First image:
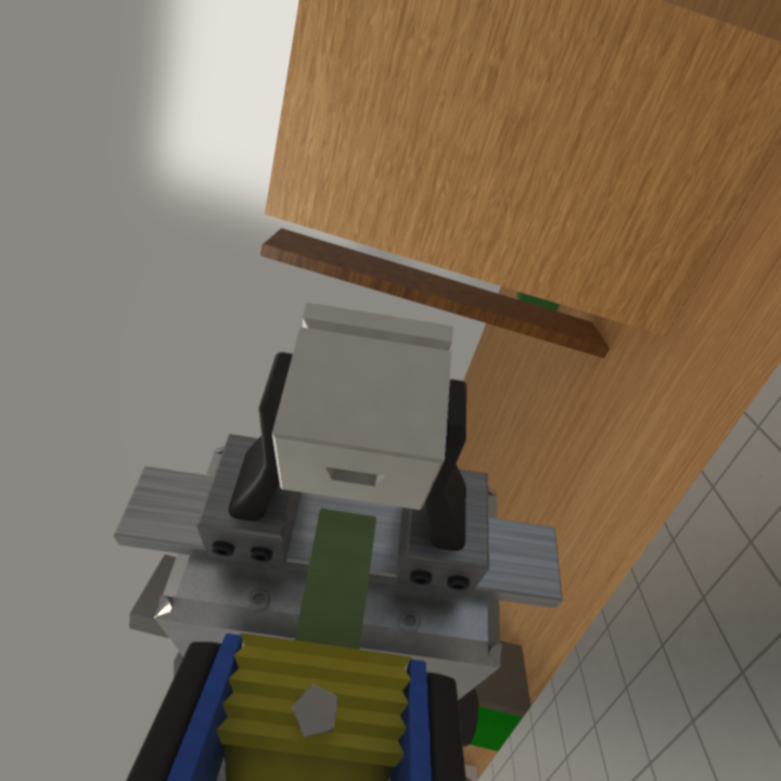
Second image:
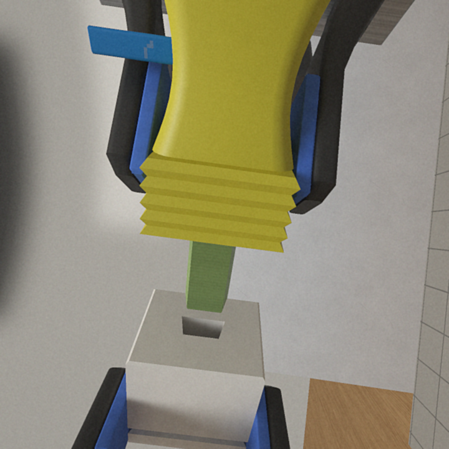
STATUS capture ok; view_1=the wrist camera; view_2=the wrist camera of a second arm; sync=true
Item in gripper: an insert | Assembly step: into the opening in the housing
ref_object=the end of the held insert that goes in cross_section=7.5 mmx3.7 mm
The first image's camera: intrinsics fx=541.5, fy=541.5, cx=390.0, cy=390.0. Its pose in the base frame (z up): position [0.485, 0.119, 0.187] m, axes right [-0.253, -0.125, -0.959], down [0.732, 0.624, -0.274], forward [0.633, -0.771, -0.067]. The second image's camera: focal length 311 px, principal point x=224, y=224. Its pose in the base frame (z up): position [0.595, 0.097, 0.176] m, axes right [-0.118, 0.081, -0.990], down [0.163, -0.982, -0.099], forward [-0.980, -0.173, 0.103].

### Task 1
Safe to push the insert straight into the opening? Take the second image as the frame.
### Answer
Yes. It's lined up and straight, so guide it straight in.
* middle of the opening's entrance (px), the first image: x=354, y=477
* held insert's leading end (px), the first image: x=347, y=516
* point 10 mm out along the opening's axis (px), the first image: x=342, y=548
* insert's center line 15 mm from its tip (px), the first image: x=328, y=638
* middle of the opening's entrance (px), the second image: x=202, y=327
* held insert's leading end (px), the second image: x=205, y=303
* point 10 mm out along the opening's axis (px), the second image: x=207, y=283
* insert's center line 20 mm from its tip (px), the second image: x=218, y=197
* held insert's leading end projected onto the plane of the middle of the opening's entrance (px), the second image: x=202, y=327
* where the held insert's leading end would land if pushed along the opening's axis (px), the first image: x=354, y=477

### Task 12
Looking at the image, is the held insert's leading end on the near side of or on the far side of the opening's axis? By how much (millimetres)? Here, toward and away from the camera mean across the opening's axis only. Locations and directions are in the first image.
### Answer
0.0 mm
